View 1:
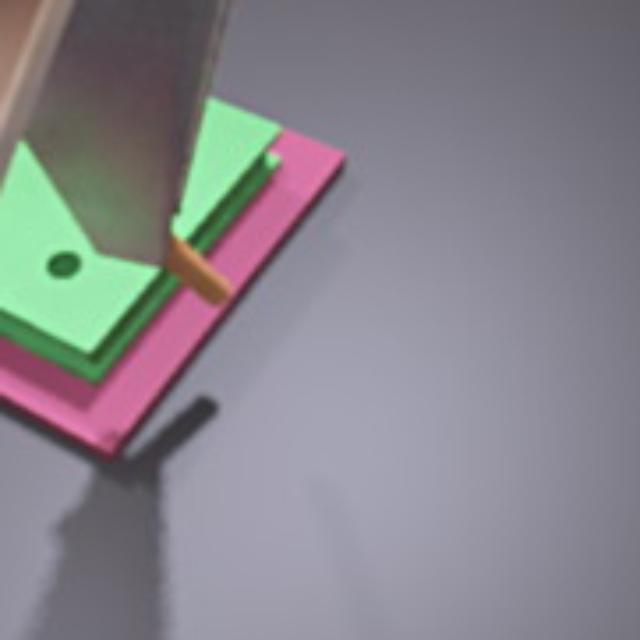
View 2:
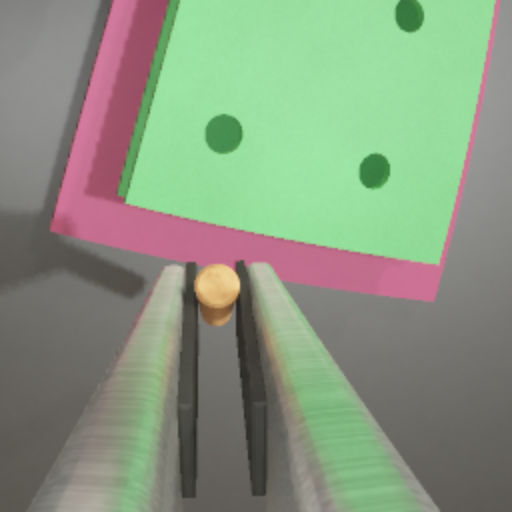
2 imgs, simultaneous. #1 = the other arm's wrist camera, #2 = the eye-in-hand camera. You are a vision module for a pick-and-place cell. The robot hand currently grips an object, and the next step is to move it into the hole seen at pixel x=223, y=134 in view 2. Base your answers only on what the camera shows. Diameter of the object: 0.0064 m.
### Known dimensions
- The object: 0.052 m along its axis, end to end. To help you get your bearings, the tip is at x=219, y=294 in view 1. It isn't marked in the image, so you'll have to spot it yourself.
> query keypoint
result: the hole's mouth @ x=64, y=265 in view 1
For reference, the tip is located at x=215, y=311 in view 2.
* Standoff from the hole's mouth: 5.6 mm
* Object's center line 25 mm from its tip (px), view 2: x=216, y=301
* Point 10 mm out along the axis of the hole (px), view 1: x=57, y=236
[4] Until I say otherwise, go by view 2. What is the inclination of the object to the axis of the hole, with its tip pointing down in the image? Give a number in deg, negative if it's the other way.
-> +23
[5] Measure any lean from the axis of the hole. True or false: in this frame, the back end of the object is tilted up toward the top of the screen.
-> True
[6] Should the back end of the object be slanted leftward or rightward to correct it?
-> It should be slanted rightward.
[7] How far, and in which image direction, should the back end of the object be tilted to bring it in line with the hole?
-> 15° to the right
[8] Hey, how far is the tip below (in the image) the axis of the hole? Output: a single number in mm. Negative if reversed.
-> +38.0
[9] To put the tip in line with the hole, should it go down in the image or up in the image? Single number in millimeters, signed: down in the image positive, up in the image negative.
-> -38.0
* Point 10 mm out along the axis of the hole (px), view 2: x=238, y=137
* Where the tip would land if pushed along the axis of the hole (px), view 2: x=208, y=304
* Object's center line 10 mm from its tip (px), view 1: x=196, y=273
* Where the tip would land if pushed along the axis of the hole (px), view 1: x=220, y=310
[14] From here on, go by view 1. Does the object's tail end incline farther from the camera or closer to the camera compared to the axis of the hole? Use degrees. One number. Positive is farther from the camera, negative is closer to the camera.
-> -4
